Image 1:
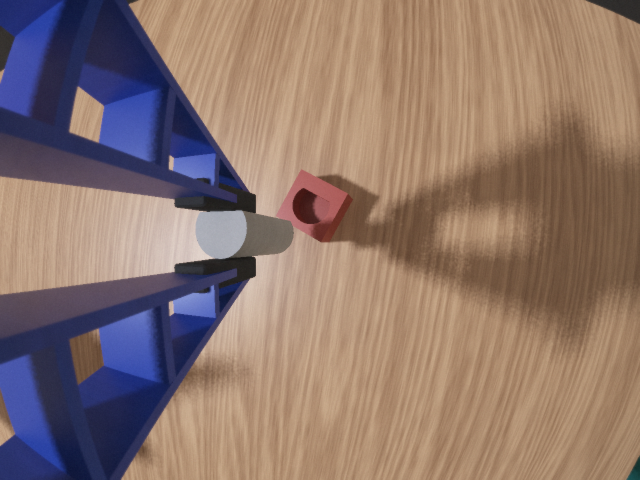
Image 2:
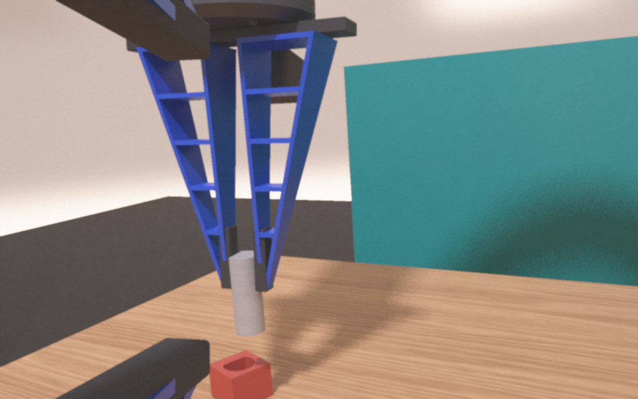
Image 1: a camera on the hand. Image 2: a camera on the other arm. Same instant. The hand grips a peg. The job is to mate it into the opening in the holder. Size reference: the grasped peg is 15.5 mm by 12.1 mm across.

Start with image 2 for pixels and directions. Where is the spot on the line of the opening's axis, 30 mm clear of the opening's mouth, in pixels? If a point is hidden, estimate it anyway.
(233, 309)
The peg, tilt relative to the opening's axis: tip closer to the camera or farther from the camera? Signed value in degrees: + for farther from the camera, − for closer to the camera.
0
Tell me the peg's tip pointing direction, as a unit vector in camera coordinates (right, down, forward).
[0.07, 0.98, 0.16]
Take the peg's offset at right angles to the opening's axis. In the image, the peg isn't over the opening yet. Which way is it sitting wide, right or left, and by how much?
Right, 7.0 mm
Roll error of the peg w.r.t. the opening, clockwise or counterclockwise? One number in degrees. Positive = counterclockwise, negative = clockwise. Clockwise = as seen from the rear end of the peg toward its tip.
29
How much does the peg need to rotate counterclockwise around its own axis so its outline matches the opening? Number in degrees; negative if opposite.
-29
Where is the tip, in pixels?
(249, 330)
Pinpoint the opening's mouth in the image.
(239, 363)
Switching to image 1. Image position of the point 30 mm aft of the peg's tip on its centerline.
(235, 229)
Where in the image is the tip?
(273, 233)
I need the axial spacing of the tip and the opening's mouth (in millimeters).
23.1 mm
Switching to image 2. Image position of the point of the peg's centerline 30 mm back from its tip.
(244, 272)
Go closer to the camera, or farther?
Farther.
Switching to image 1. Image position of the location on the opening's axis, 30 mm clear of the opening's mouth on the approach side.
(288, 194)
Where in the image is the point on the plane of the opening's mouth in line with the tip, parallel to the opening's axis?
(292, 234)
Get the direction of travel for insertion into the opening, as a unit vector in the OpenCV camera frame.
[0.23, 0.02, 0.97]
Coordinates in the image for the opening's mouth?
(310, 204)
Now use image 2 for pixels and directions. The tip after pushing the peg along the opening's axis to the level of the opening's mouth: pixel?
(253, 373)
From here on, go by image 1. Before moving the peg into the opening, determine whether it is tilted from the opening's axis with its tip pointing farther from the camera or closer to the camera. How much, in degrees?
0°
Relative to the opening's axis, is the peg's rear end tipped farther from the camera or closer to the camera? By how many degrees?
0°
